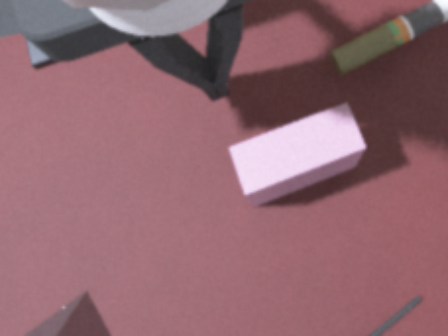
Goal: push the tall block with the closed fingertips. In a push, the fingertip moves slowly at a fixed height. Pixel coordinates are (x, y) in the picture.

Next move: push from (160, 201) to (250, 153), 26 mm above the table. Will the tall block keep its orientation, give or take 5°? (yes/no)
no
